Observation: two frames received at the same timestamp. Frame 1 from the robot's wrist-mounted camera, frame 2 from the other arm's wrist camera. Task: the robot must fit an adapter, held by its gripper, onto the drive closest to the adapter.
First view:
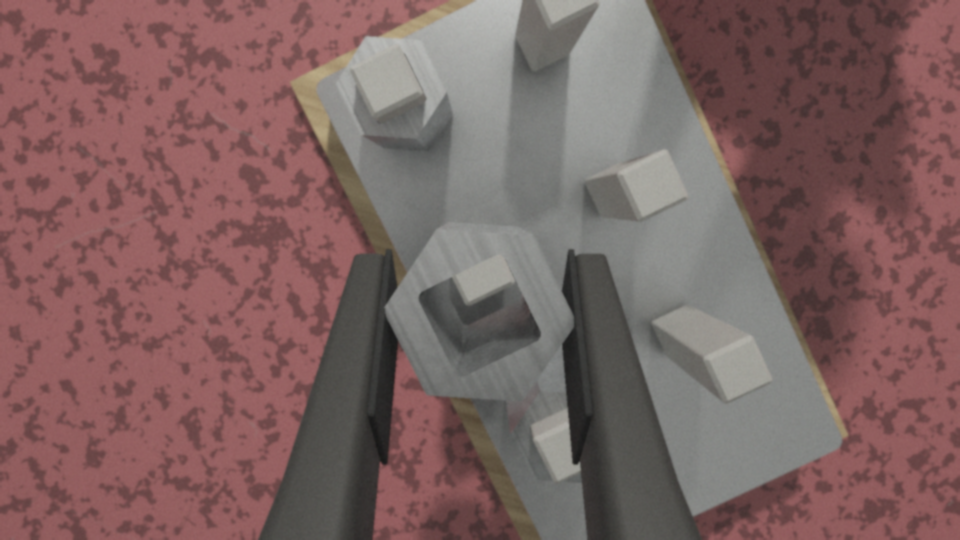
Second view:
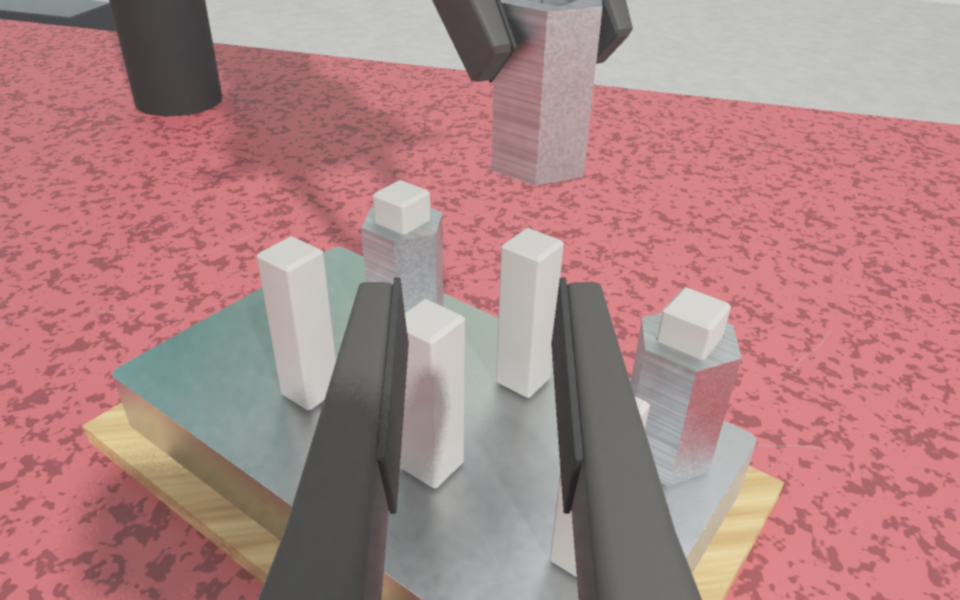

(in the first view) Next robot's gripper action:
It's lined up and straight, so slide it straight on.
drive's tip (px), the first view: (479, 271)
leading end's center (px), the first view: (479, 282)
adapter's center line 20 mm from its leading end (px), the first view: (479, 296)
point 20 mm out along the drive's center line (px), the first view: (479, 280)
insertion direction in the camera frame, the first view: [0.00, -0.10, 1.00]
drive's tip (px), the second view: (532, 241)
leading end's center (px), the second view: (538, 163)
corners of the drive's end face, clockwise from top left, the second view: (505, 243), (527, 227), (560, 240), (538, 256)
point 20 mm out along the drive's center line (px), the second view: (537, 174)
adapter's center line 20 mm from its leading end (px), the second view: (543, 85)
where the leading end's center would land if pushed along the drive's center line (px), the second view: (532, 241)
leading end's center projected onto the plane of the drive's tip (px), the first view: (479, 271)
